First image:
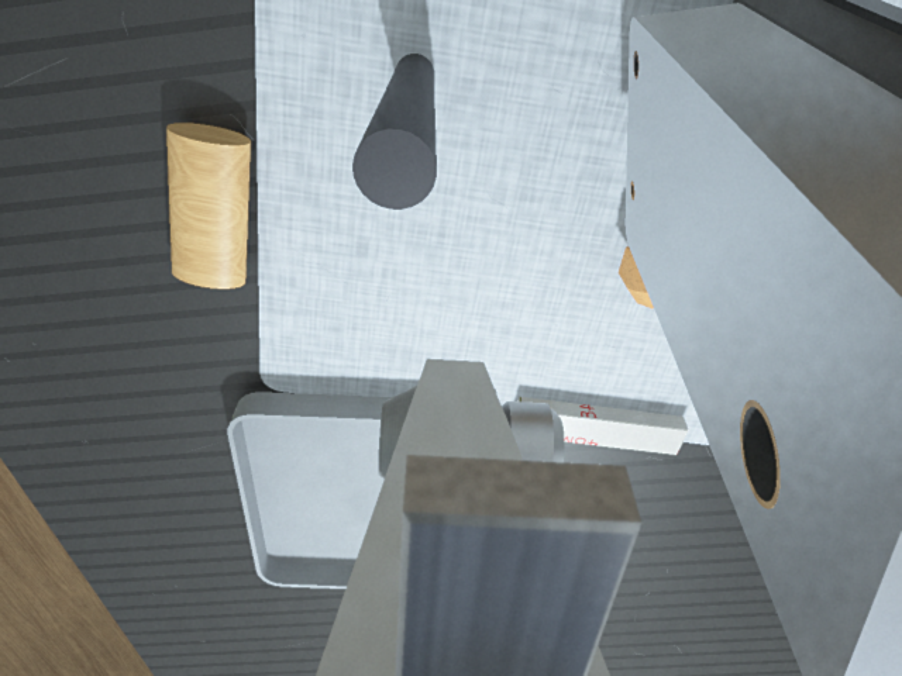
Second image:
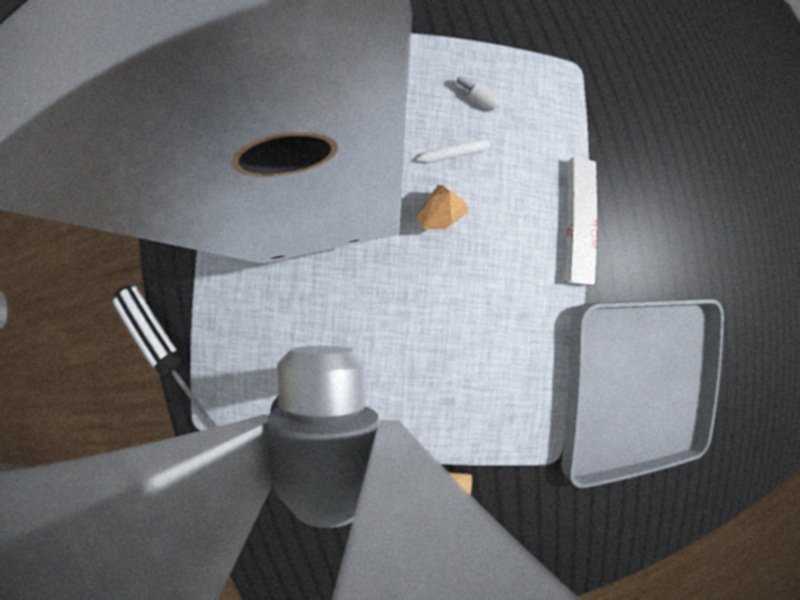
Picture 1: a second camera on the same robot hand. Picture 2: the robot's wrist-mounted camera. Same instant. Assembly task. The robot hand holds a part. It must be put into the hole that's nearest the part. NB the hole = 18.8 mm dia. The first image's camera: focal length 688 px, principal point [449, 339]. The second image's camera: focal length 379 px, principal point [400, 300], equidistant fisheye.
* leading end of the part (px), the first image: [558, 447]
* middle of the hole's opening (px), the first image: [758, 453]
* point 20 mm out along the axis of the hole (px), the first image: [656, 461]
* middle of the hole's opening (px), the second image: [284, 156]
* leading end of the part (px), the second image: [321, 349]
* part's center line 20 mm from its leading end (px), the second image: [324, 441]
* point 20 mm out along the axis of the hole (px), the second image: [299, 254]
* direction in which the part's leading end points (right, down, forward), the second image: [0.01, -1.00, 0.00]
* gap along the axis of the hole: 39.1 mm
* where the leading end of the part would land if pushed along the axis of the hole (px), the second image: [290, 166]
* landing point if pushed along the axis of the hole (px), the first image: [749, 432]

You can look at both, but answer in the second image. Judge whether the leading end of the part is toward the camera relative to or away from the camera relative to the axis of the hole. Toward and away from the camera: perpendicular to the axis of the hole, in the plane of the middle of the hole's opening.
away

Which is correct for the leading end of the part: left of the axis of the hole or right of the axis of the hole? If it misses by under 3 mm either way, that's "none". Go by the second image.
none

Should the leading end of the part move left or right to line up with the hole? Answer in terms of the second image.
left

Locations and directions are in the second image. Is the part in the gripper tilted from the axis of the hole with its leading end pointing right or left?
right

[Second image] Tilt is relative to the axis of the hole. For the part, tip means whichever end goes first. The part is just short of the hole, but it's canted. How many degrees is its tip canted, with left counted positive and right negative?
-11°

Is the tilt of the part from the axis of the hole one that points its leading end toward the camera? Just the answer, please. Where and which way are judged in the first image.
no

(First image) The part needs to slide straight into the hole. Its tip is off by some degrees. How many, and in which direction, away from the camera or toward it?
9 degrees, away from the camera.
